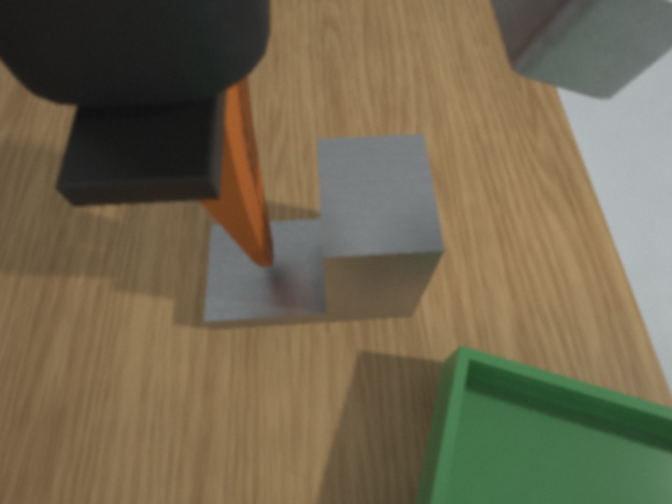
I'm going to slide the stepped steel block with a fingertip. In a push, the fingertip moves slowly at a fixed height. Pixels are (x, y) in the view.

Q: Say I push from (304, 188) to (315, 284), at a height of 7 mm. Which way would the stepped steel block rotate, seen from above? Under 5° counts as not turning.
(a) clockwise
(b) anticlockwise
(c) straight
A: b
